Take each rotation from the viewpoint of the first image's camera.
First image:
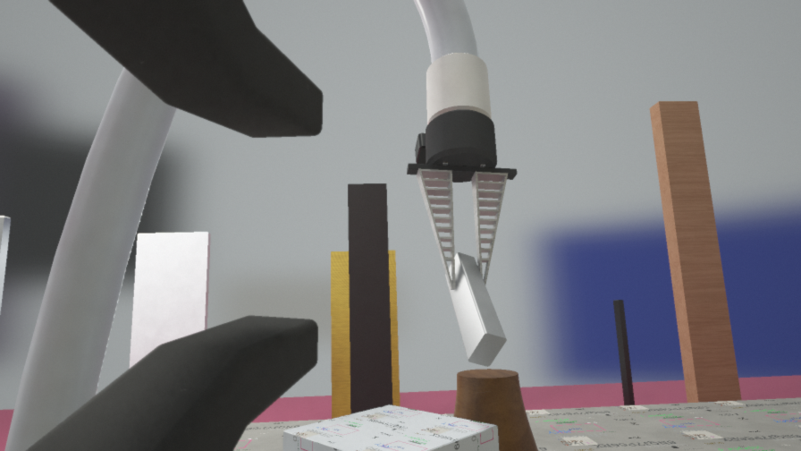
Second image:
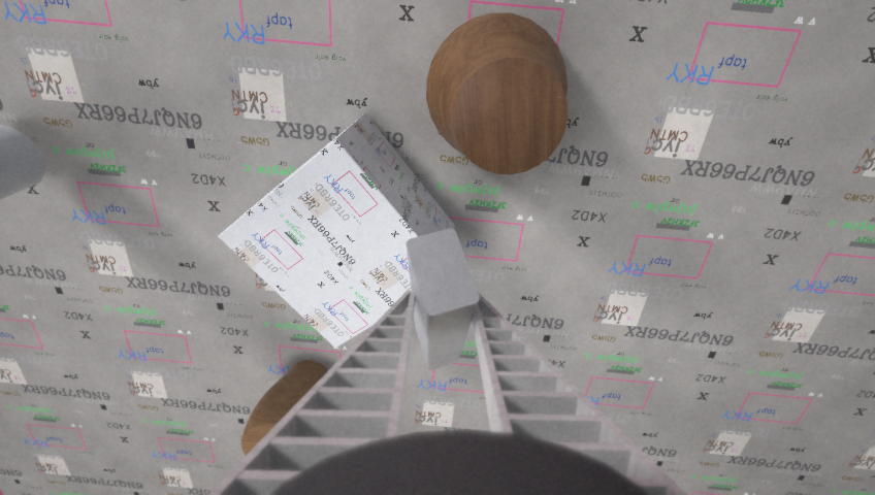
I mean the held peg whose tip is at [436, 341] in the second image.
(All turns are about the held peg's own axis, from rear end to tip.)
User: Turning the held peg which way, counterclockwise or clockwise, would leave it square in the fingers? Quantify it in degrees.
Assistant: 18° counterclockwise

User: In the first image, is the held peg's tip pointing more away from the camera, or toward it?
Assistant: toward
